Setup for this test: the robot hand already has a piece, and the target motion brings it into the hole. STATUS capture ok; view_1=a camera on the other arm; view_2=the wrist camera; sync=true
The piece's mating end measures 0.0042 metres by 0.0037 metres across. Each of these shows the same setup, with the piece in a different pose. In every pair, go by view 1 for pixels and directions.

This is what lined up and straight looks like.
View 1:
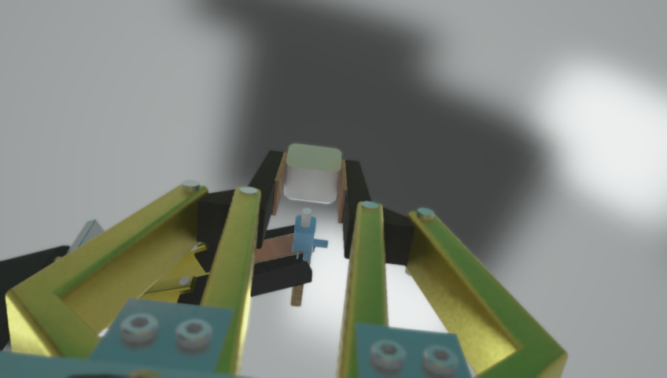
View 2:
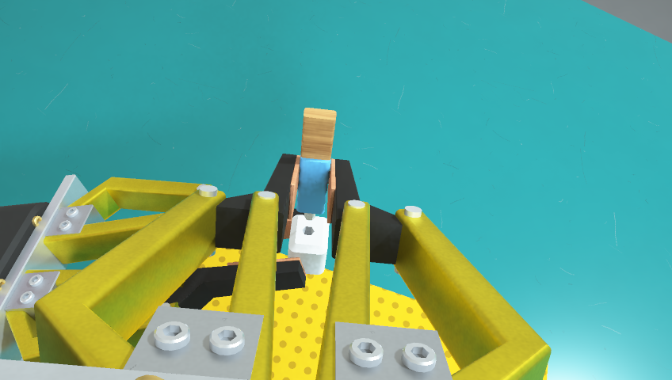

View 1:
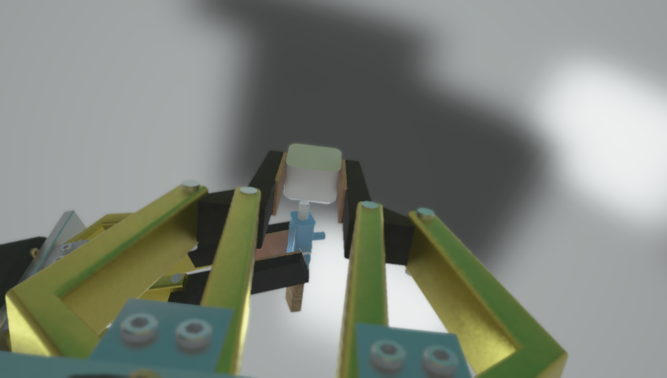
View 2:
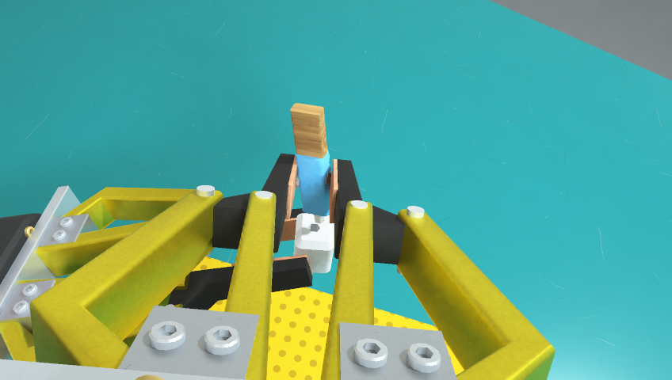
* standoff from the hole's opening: 5.8 mm

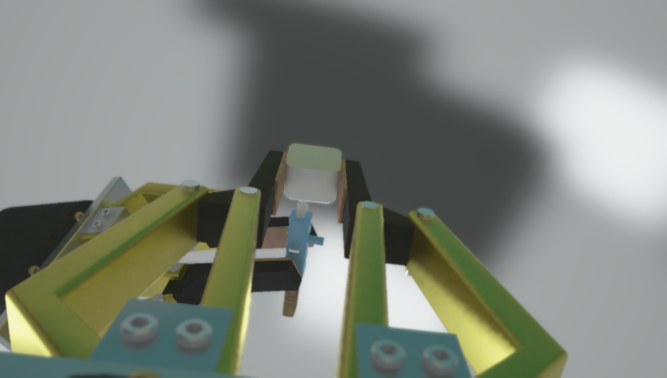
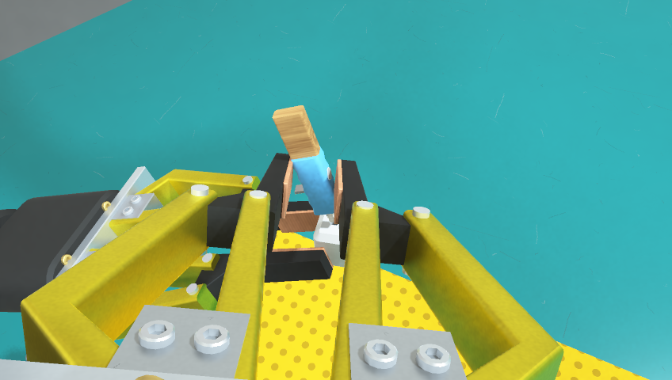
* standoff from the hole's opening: 3.4 mm

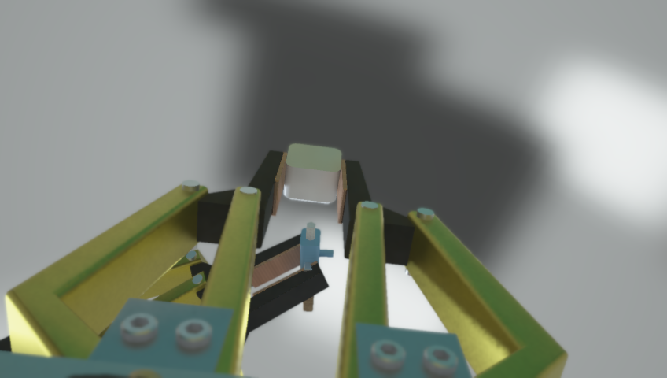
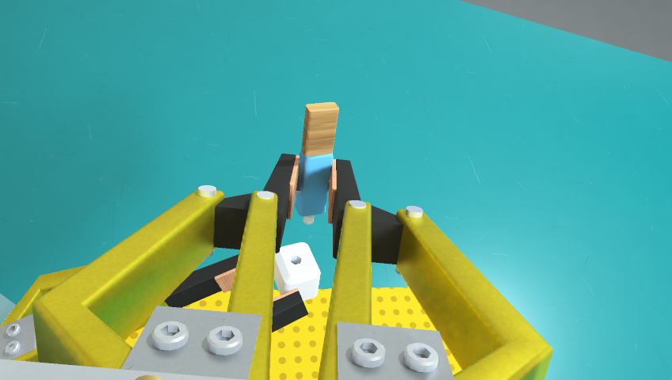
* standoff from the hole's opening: 19.2 mm
